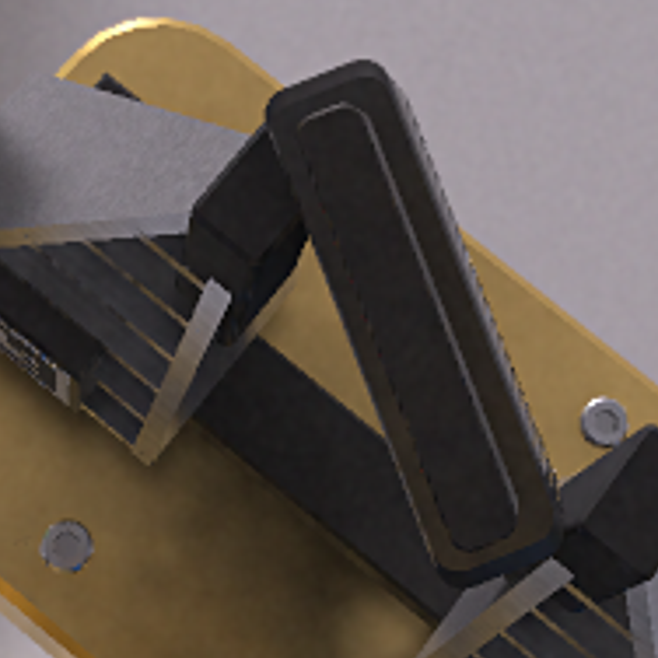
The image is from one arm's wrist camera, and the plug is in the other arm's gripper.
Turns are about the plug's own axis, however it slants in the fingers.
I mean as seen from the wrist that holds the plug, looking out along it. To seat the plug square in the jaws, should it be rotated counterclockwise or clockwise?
Clockwise
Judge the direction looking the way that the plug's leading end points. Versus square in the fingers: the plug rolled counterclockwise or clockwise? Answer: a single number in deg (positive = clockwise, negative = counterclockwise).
-30.1
